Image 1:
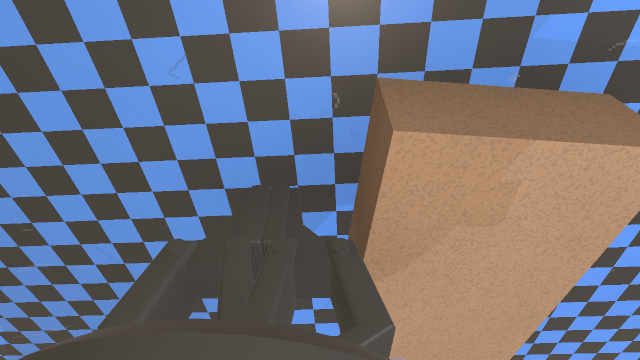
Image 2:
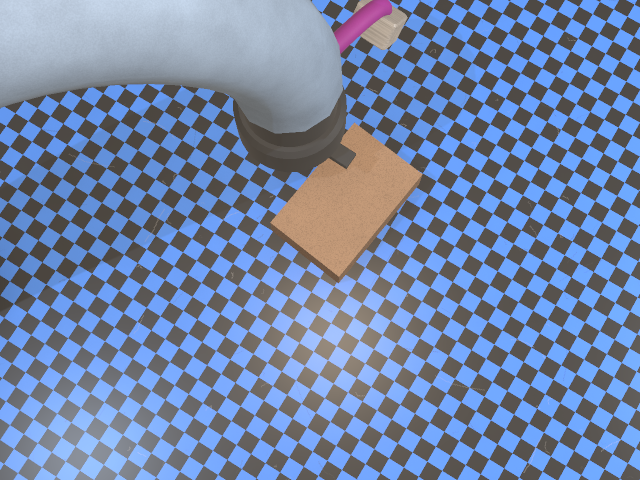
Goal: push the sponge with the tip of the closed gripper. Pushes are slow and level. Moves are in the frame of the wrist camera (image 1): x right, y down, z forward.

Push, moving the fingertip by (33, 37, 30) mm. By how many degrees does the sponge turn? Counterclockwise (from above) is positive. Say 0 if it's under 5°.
24

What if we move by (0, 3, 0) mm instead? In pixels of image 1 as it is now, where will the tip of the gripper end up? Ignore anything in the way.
(273, 214)

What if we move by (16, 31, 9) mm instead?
(321, 292)

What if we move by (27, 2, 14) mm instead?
(351, 207)

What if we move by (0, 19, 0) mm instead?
(273, 263)

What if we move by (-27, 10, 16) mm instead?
(208, 229)
